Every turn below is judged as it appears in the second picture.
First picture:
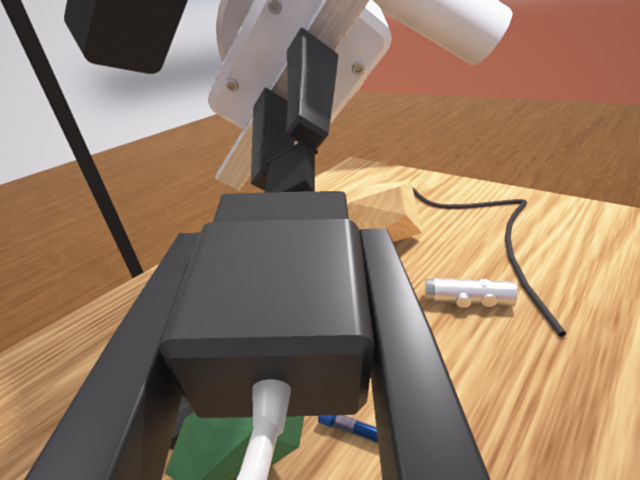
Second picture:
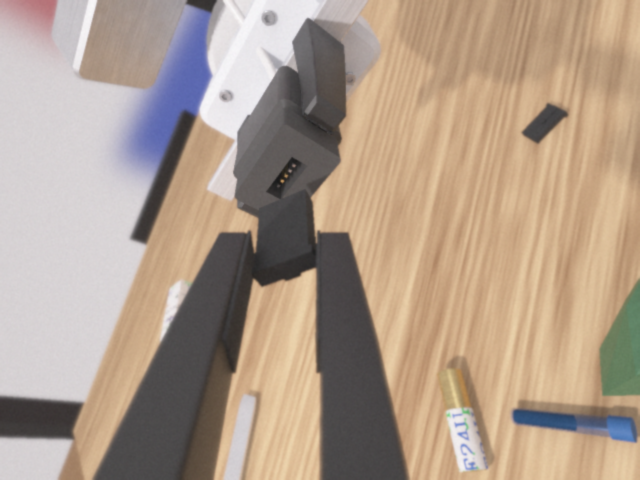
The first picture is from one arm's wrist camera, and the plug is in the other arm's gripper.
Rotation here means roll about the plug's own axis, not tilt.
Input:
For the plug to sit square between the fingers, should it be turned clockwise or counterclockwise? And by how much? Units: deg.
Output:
24 deg clockwise
